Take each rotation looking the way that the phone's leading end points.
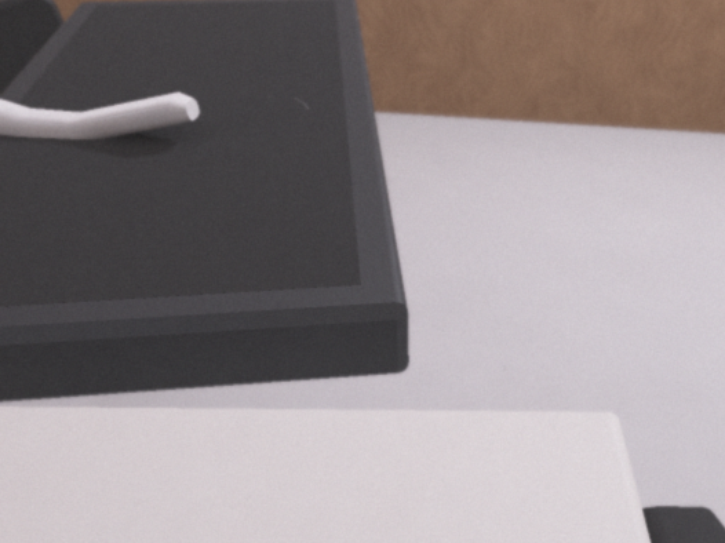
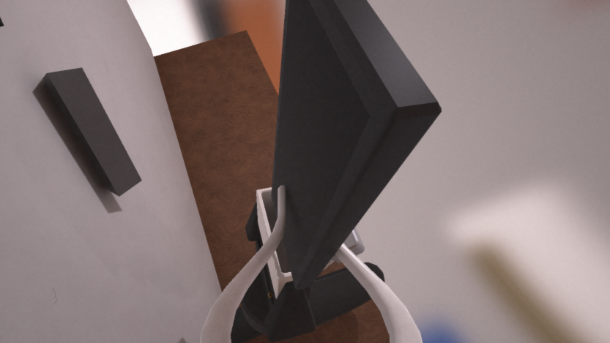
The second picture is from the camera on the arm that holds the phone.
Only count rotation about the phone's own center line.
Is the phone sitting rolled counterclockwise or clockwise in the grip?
counterclockwise
